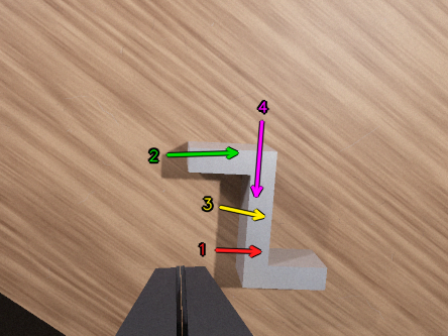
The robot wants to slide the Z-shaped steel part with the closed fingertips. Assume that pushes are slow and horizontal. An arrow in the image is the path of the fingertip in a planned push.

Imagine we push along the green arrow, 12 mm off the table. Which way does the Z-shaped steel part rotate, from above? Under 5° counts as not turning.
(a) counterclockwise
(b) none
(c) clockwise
c
